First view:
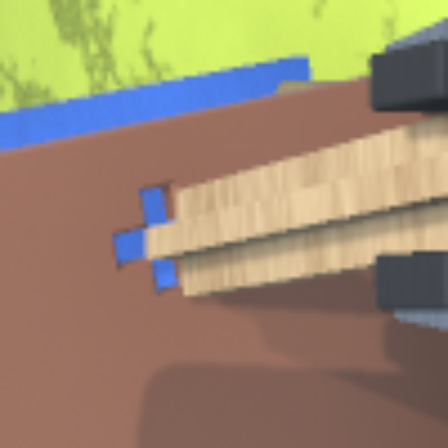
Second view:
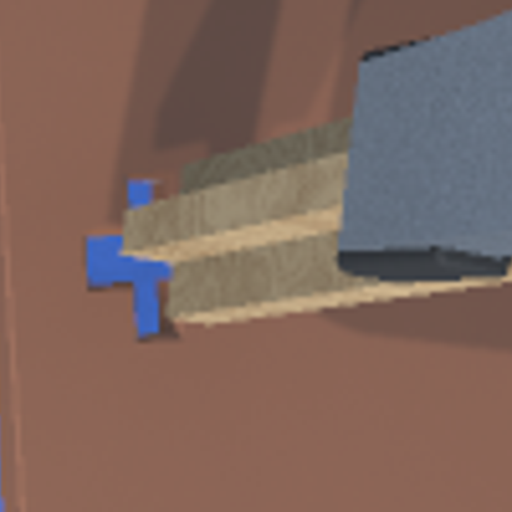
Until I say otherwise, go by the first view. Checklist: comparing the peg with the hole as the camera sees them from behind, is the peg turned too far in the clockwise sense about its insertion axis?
Yes
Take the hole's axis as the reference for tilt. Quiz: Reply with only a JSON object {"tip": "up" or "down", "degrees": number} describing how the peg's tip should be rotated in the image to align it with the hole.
{"tip": "up", "degrees": 12}
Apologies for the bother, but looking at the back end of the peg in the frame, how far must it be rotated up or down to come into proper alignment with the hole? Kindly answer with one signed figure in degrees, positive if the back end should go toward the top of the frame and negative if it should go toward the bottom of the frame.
-12°
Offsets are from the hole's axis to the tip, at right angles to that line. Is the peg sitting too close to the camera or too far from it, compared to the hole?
Too far
